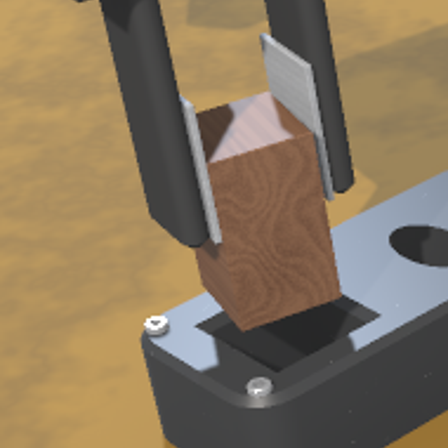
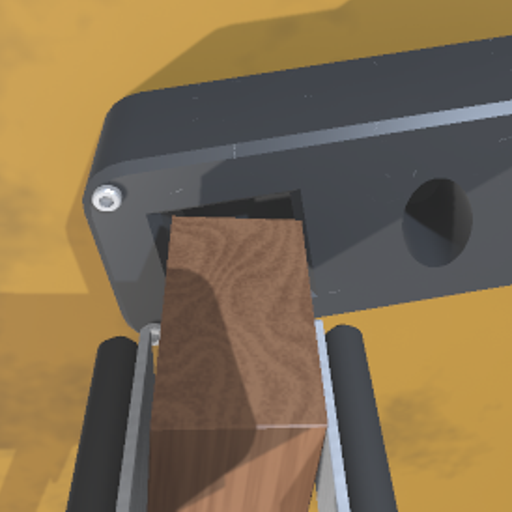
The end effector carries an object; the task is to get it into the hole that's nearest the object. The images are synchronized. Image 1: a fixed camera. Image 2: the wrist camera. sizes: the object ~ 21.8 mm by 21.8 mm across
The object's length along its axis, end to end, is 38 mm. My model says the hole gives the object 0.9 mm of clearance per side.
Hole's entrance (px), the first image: (288, 320)
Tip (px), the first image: (271, 291)
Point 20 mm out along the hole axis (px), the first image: (271, 237)
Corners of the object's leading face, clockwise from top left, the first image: (202, 285), (299, 253), (342, 297), (242, 332)
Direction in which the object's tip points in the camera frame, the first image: [0.04, 0.80, 0.59]
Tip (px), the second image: (232, 264)
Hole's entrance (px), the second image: (236, 257)
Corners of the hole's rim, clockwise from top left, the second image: (159, 220), (290, 199), (306, 291), (186, 311)
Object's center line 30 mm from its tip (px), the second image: (233, 422)
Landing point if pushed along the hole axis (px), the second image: (232, 242)
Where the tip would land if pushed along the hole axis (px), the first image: (276, 314)
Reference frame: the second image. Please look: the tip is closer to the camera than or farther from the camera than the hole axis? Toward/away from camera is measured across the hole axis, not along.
Closer
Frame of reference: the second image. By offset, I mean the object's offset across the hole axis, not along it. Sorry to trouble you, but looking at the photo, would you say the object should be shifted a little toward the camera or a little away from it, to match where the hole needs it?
away
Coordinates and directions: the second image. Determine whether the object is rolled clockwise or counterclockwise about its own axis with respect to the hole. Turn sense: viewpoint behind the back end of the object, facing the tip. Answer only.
Clockwise
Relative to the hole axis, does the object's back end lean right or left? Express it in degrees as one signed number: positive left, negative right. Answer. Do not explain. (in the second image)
0
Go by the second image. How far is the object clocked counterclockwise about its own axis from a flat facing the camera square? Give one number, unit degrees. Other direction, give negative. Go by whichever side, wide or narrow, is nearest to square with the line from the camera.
-5
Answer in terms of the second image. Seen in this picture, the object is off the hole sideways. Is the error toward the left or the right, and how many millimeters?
Toward the left, 0.7 mm
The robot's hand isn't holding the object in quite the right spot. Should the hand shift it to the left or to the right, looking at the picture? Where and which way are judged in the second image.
It should shift it to the right.
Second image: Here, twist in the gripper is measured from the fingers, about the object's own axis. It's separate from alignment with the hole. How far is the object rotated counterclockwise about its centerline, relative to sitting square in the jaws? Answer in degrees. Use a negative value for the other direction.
-5
